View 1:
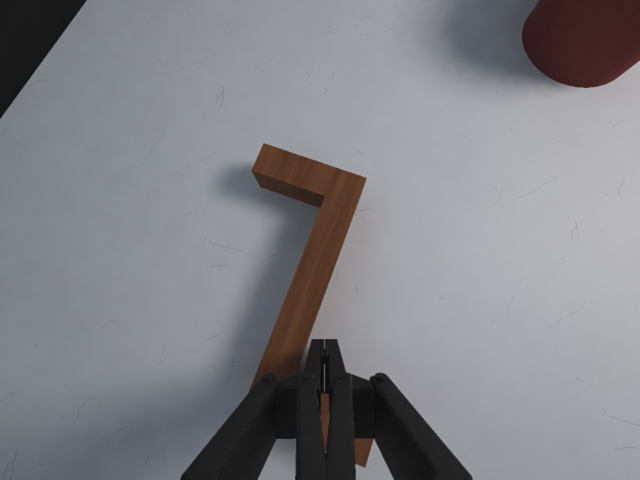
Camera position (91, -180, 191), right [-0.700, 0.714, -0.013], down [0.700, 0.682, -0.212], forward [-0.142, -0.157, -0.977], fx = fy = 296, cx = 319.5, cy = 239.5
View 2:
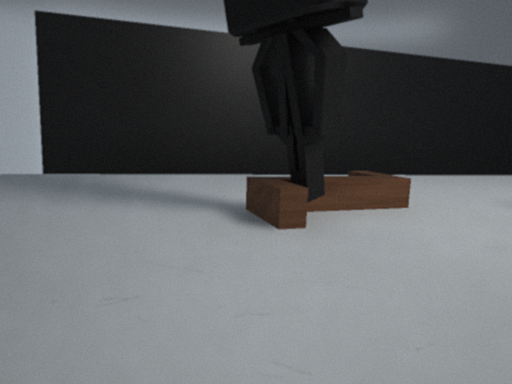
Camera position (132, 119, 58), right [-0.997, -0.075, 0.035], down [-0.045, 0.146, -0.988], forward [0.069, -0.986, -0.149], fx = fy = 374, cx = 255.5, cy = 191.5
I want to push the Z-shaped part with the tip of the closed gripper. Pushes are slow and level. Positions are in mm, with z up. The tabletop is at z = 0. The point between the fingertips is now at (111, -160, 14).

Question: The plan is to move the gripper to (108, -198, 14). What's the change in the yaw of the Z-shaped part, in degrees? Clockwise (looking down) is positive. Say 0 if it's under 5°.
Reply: 15

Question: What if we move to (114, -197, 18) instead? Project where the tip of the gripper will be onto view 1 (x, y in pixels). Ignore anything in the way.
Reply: (274, 312)

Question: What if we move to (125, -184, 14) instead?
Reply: (277, 343)

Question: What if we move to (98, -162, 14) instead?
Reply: (338, 335)
